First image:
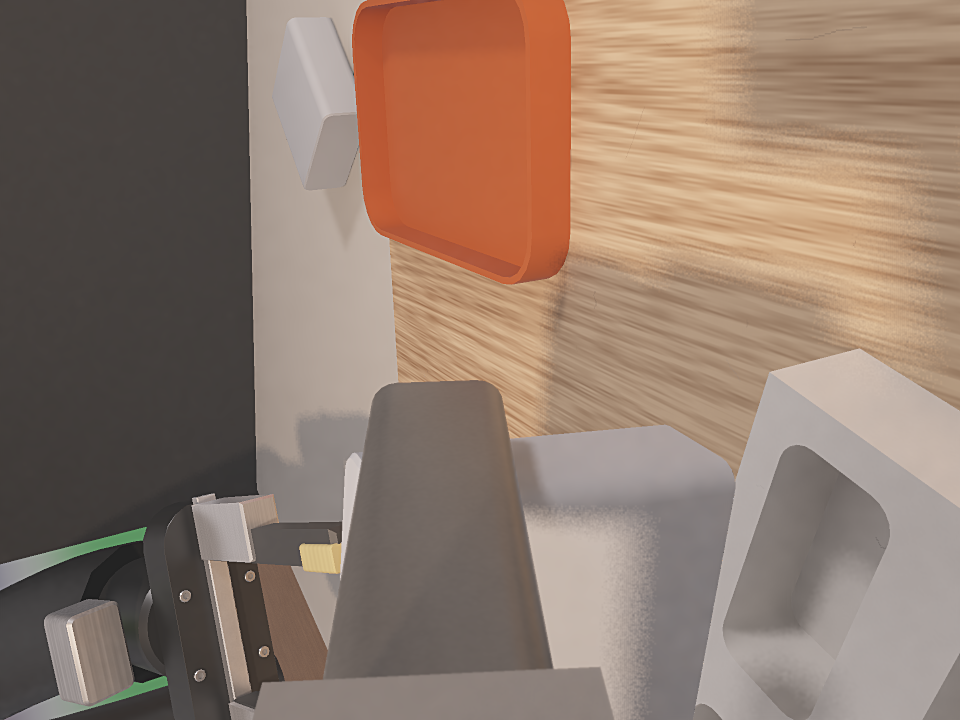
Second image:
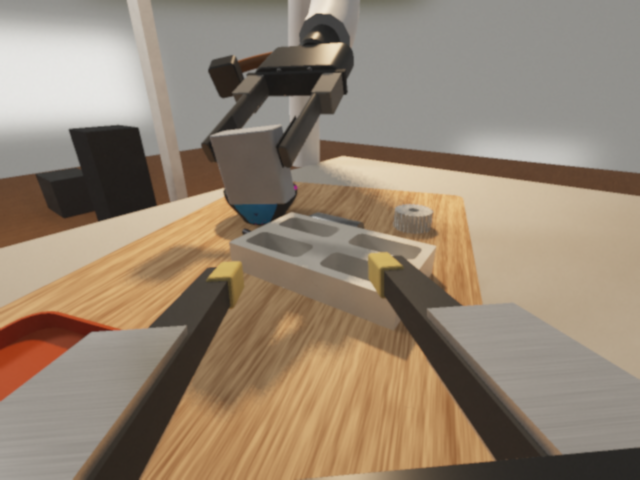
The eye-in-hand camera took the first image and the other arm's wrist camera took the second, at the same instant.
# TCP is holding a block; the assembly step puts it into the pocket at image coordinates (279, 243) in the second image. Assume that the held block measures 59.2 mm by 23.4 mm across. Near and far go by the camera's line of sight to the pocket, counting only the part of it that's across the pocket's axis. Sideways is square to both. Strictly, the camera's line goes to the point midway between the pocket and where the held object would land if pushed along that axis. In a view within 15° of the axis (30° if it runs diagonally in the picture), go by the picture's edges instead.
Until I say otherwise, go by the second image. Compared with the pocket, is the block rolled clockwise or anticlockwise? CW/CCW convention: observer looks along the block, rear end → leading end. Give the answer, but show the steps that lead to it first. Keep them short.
Across its leading end, its midline runs from x=235, y=199 to x=291, y=198
Matched to the pocket, that would run from x=240, y=197 to x=286, y=201
So it's rolled about 14° anticlockwise
Final answer: anticlockwise

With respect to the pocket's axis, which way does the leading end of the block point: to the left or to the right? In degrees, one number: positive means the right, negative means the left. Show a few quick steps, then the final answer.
Leading end at x=262, y=199
50 mm back along its center line: x=248, y=143
If it were straight, that would be at x=257, y=142
The difference has a component of 8.9 px to the left
At about 1.22 px/mm, that's 8.9 / 1.22 = 7.3 mm
Its rear end leans asin(7.3 / 50) = 8° that way, so its leading end points to the right
Final answer: 8

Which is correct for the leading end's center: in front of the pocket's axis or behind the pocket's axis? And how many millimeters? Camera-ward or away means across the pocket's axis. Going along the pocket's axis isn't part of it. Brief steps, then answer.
The second image: leading end at x=262, y=199, pocket at x=279, y=243
The first image: leading end at x=673, y=589, pocket at x=795, y=588
Let g be the gap along the axis, d the offset away from the second image's camera, and s the offset to the right in the second image
s ≈ -11.9 mm
In the second image it looks 40.8 mm out along the axis: 0.9 g + 0.43 d + 0.01 s = 40.8
In the first image it looks 19.9 mm out along the axis: 0.76 g - 0.63 d + 0.18 s = 19.9
Solving: g = 39.4 mm, d = 12.6 mm
Final answer: 12.6 mm behind

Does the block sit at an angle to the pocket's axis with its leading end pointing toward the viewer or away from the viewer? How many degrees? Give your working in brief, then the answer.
If it were straight, the block would be seen about 72° from end-on
It's seen about 72° from end-on
Its rear end leans 72 - 72 = 0°
Final answer: 0°
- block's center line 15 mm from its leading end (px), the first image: x=604, y=602
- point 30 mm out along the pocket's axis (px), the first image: x=688, y=633
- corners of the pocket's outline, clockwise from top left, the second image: x=243, y=241, x=263, y=230, x=316, y=245, x=297, y=258
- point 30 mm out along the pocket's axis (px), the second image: x=276, y=212
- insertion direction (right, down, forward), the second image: [0.01, 0.91, 0.43]
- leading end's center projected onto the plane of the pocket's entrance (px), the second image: x=265, y=238
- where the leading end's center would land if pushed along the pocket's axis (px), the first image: x=822, y=531

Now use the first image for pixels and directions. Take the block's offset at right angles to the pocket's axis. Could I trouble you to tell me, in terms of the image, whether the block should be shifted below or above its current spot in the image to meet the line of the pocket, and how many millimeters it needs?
Below, 8.3 mm

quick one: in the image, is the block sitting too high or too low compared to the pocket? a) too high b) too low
a
